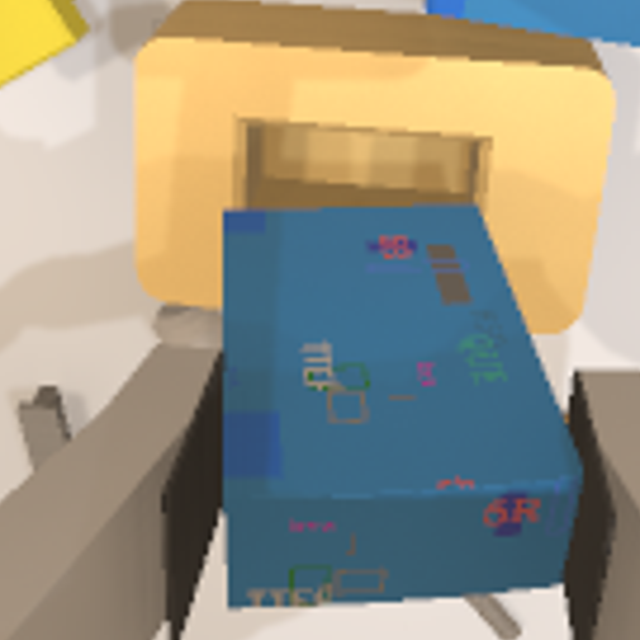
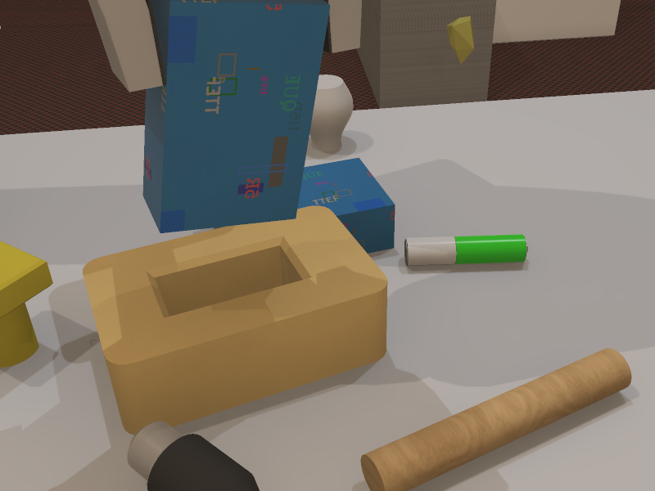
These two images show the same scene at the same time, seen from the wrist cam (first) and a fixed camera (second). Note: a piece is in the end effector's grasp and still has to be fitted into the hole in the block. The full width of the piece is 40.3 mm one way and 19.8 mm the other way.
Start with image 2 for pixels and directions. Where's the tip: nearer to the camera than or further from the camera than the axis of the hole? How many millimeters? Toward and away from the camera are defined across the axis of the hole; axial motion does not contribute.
nearer, 0.7 mm

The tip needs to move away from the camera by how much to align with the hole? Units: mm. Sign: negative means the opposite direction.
0.7

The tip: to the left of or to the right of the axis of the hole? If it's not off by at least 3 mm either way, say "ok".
ok

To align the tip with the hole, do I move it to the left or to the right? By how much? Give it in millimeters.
left, 0.2 mm

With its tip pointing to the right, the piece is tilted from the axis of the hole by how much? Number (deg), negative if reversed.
-11

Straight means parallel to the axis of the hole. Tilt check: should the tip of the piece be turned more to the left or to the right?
right

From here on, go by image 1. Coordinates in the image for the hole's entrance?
[358, 191]

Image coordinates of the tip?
[349, 259]

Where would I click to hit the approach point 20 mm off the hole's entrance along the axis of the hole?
[351, 242]

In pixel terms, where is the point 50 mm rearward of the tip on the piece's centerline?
[388, 472]

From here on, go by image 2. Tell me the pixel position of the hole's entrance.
[227, 274]

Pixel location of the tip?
[219, 207]

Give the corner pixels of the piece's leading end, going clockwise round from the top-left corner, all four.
[142, 196], [271, 185], [295, 219], [160, 233]

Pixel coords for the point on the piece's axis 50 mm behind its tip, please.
[235, 42]

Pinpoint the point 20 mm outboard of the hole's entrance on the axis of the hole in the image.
[220, 219]

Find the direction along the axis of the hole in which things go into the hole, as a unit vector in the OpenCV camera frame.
[0.03, 0.83, 0.56]

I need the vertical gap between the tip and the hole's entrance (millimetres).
24.6 mm

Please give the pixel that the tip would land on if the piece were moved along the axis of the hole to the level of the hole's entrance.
[228, 275]

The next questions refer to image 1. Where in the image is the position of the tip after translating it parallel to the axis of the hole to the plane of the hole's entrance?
[359, 195]
